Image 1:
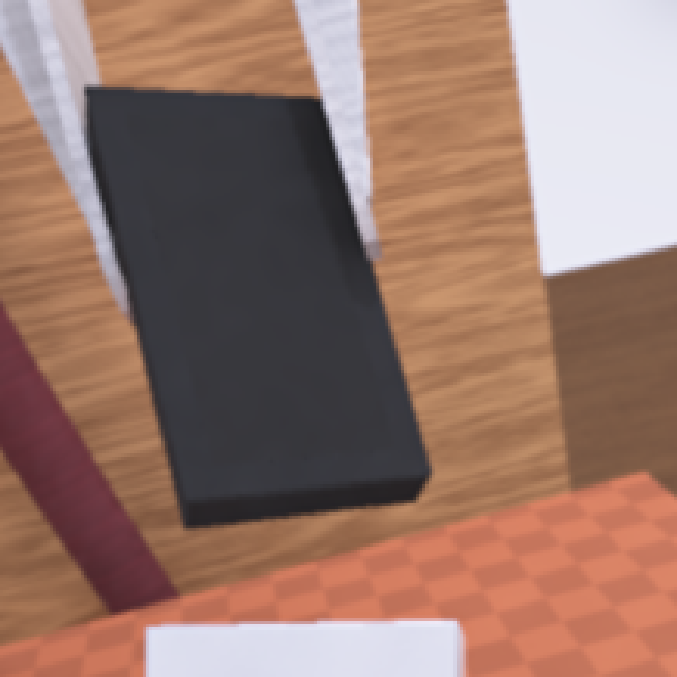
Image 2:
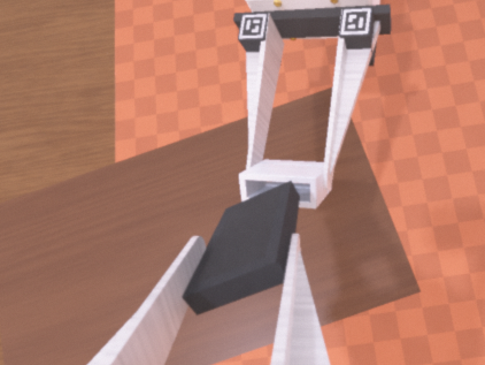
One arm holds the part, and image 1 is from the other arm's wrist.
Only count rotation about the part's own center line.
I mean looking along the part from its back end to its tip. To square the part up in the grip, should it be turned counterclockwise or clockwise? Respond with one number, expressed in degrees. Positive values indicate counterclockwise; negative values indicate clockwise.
-23
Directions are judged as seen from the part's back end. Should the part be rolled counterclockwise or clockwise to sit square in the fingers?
clockwise
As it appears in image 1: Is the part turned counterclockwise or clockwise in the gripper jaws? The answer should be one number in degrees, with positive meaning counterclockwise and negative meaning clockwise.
-23
